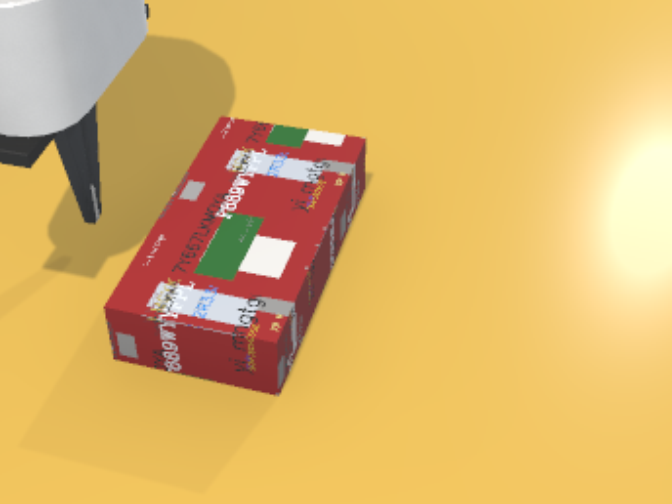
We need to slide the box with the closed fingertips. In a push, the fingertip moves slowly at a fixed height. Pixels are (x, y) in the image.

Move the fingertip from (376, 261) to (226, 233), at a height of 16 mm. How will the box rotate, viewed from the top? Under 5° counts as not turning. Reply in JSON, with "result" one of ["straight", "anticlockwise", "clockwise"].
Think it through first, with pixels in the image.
In the image, it goes mostly left.
The center of mass is at (247, 242). Projected to the push's height, it's at (246, 237).
The push's line passes through the center of mass.
Pushing left, through the center of mass, slides it with almost no turn.
Answer: {"result": "straight"}
